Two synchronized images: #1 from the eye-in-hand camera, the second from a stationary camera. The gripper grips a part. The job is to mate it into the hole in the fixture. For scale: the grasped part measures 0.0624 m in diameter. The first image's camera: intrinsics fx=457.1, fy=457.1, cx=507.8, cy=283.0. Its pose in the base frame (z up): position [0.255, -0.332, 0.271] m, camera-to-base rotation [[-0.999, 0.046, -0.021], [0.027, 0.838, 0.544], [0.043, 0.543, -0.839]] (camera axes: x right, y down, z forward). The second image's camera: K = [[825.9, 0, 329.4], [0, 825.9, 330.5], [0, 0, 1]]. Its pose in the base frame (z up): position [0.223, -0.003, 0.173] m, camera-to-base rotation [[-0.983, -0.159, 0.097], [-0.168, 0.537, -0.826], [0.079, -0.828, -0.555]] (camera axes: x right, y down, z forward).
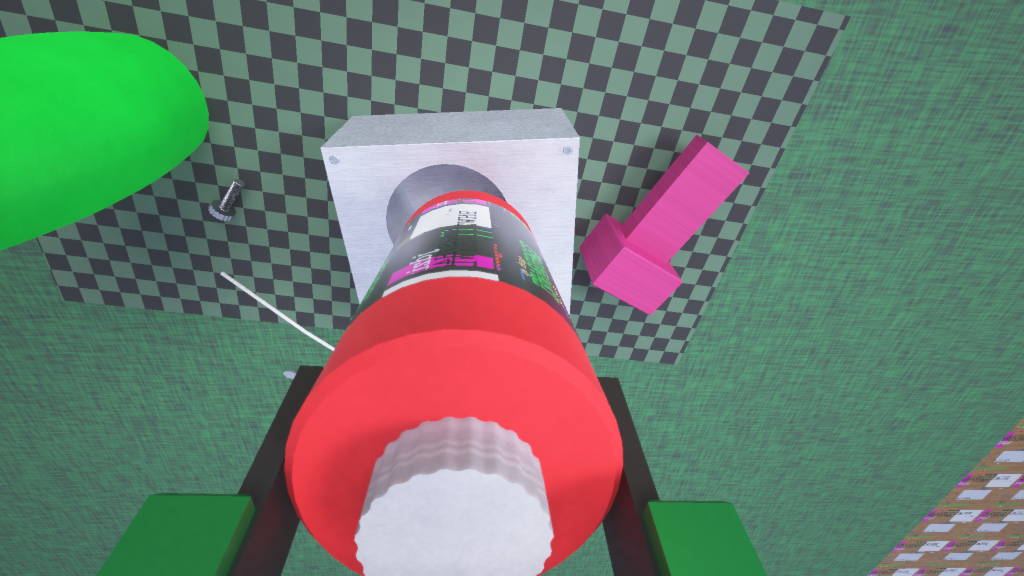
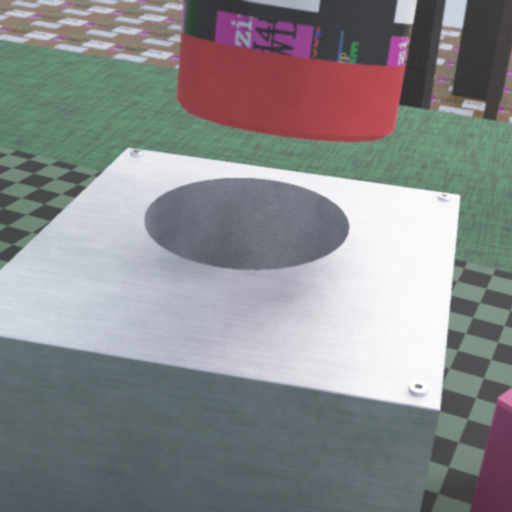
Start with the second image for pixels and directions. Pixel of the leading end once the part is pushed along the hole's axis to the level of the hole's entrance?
(280, 225)
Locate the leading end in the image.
(286, 119)
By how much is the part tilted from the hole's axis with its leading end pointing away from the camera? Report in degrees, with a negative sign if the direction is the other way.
-11
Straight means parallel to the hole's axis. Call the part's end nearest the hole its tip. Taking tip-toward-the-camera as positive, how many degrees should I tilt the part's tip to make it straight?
-11 degrees
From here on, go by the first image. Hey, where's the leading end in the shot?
(468, 258)
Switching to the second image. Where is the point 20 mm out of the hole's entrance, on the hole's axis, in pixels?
(249, 158)
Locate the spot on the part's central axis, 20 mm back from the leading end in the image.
(294, 46)
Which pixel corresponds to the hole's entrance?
(248, 219)
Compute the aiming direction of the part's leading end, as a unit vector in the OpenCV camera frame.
[-0.14, 0.91, 0.38]
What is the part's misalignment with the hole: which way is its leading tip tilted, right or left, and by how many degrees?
Left, 4 degrees
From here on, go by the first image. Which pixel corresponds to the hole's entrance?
(449, 225)
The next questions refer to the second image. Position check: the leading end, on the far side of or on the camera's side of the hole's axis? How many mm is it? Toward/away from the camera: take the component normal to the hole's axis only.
3 mm to the camera's side
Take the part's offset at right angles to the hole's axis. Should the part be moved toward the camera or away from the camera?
away from the camera
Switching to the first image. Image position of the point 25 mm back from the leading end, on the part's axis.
(467, 278)
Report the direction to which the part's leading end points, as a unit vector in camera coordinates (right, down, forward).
[-0.07, -0.36, 0.93]
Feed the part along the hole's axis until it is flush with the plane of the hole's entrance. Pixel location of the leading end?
(470, 226)
